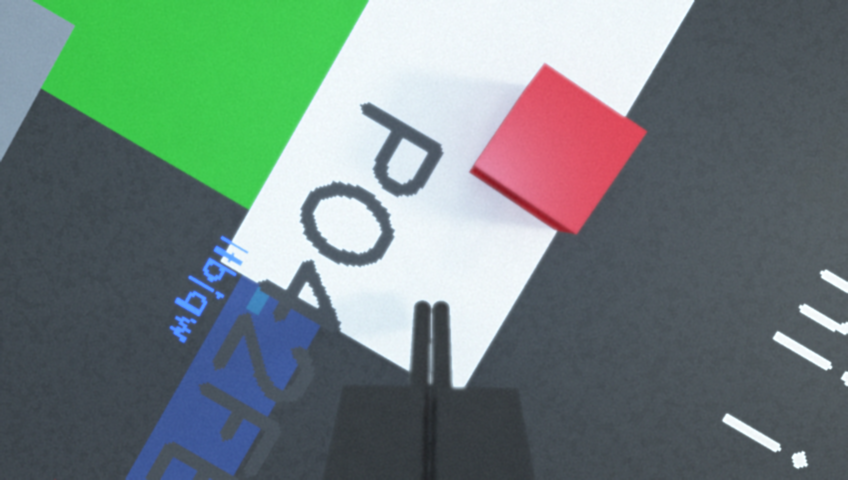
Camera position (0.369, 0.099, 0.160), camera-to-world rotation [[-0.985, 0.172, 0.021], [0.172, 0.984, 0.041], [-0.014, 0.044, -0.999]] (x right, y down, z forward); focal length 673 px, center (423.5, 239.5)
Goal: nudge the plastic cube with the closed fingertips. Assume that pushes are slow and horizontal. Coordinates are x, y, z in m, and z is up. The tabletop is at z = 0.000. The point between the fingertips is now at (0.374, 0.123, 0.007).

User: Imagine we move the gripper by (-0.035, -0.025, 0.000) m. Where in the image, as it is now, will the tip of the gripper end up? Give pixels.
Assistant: (566, 183)

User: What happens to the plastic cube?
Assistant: It slides, and turns counterclockwise by about 35° (seen from above).

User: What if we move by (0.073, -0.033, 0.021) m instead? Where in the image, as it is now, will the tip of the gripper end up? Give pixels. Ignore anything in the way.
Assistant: (37, 231)

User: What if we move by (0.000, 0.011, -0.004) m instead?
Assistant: (439, 359)
